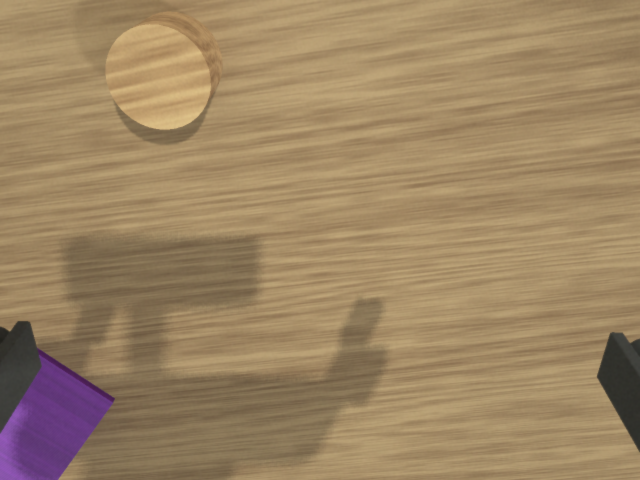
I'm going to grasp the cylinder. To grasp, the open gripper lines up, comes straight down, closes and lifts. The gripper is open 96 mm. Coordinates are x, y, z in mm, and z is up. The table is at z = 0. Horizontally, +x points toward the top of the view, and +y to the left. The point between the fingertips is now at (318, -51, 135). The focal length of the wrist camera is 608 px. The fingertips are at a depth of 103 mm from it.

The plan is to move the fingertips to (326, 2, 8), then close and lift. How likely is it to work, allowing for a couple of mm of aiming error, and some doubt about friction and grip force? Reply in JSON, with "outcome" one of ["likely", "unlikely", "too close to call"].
{"outcome": "too close to call"}

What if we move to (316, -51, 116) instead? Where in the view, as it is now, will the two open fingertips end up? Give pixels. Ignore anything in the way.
(80, 287) and (561, 296)
